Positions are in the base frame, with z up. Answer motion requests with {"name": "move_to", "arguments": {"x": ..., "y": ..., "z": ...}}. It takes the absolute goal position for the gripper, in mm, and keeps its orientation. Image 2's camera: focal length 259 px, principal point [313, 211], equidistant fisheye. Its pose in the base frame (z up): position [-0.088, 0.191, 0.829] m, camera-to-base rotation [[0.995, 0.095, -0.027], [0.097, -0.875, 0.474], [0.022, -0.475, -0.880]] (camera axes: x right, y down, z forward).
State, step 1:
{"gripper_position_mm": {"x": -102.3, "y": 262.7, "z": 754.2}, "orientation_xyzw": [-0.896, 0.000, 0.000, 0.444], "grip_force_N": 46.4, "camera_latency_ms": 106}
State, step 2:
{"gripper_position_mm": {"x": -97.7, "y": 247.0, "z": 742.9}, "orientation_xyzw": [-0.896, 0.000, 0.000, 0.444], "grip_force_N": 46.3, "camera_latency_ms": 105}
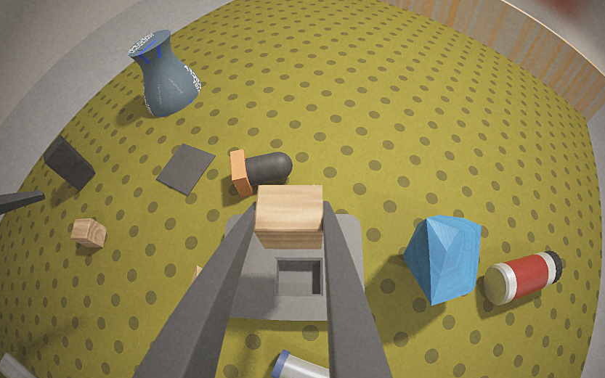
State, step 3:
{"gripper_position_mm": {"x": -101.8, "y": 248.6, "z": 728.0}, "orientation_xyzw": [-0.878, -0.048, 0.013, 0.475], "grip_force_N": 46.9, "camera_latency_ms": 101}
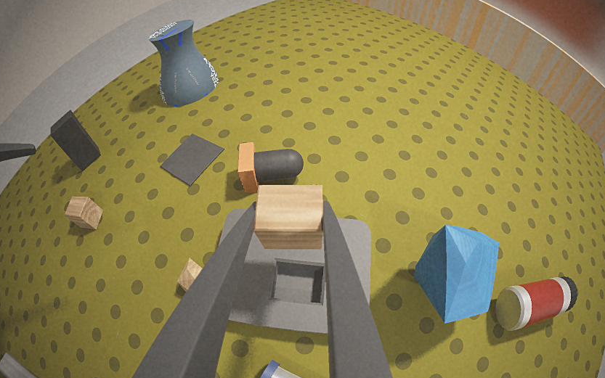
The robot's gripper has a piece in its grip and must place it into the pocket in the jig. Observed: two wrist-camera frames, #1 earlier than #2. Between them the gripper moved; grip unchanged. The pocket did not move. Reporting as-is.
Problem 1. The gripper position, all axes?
{"x": -101.8, "y": 248.6, "z": 728.0}
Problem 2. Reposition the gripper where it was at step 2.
{"name": "move_to", "arguments": {"x": -97.7, "y": 247.0, "z": 742.9}}
